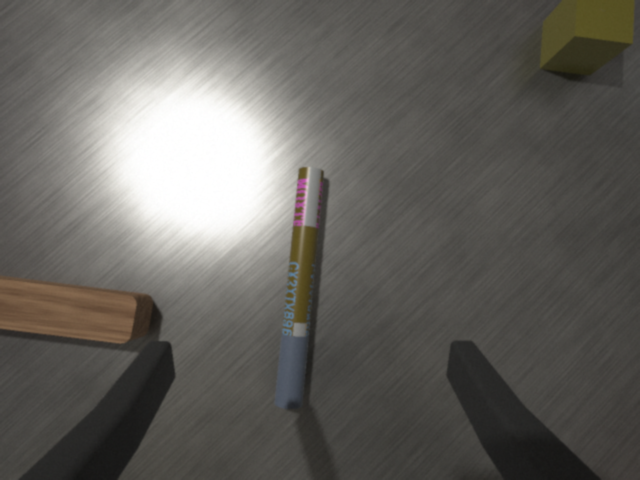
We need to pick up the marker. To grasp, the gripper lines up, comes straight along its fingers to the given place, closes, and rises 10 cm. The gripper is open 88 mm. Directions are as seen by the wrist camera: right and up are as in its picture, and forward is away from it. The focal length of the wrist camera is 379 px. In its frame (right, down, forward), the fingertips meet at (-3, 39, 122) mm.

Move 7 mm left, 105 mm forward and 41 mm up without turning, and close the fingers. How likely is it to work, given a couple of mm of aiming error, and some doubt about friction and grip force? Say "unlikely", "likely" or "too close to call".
too close to call

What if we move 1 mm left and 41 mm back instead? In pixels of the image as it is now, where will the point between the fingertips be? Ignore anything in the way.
(305, 422)

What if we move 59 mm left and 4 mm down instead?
(127, 372)

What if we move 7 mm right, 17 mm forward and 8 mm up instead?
(333, 322)

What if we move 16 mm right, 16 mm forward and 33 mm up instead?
(357, 255)

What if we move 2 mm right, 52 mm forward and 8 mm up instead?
(319, 306)

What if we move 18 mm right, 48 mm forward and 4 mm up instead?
(354, 318)

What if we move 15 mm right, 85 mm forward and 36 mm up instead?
(342, 244)

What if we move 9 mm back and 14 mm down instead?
(311, 417)
